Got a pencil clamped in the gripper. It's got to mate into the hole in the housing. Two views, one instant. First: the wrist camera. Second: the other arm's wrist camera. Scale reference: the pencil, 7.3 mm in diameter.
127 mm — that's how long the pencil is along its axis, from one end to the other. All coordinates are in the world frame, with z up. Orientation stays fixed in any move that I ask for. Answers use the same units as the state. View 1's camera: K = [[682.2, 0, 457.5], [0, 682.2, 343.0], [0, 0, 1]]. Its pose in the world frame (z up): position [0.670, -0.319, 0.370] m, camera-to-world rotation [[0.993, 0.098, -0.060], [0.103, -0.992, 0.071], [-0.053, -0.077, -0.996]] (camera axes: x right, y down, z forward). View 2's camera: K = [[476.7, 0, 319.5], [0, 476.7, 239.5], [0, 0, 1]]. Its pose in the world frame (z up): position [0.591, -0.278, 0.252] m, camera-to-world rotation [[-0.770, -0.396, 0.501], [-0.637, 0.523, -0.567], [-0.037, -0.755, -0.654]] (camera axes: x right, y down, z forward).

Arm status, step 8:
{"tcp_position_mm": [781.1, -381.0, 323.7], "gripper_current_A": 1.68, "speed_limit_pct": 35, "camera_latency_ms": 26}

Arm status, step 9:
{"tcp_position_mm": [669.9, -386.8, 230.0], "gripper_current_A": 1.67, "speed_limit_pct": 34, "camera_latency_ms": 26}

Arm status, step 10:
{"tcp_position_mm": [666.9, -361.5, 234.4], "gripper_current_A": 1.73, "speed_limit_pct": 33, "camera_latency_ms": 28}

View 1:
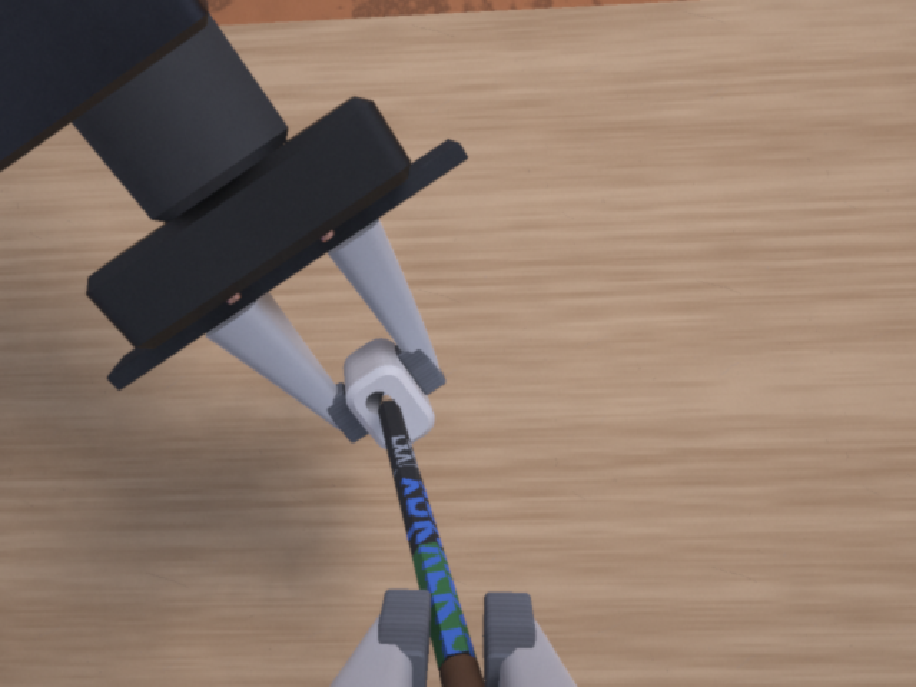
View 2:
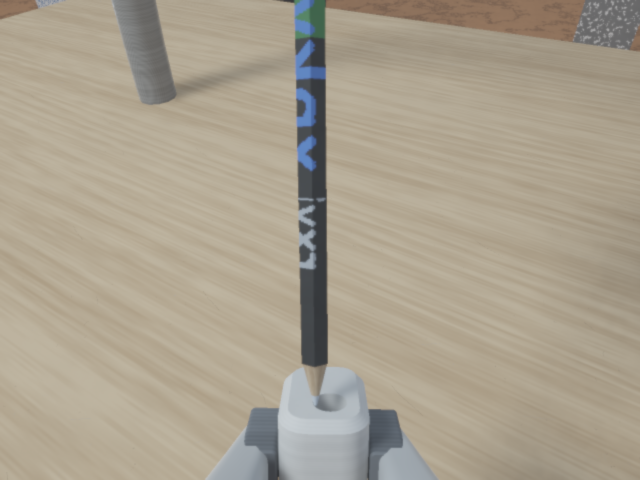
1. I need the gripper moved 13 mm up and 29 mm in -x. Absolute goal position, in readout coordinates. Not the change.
[637.9, -361.5, 247.4]

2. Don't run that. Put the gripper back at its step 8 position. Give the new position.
[781.1, -381.0, 323.7]
